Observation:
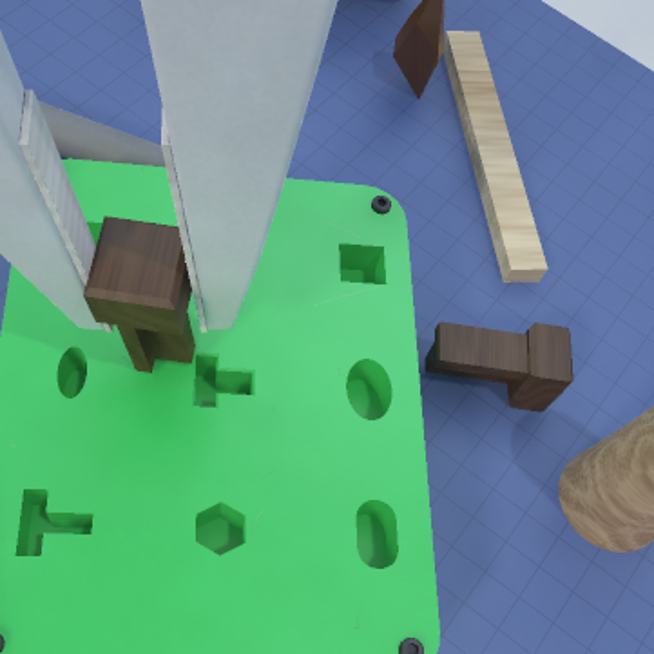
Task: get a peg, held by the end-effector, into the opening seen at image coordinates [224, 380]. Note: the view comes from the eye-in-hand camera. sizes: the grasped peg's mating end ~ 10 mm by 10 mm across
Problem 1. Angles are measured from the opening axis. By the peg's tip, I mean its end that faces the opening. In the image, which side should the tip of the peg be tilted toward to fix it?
Left

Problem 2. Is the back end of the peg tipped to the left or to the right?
left

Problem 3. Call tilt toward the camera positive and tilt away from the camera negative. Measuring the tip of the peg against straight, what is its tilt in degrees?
-6°

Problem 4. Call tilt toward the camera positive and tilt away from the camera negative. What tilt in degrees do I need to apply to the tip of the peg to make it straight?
+6°

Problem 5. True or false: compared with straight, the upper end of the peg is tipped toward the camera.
True

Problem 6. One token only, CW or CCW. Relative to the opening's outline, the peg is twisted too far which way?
CW

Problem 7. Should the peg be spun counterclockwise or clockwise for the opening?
Counterclockwise

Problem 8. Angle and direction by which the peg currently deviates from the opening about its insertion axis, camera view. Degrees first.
10° clockwise

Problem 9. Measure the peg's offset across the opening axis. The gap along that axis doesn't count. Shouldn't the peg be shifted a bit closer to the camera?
Yes

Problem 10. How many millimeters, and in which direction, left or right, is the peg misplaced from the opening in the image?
10.7 mm, left

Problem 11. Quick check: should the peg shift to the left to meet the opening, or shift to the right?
It should shift to the right.

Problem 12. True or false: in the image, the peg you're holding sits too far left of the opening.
True
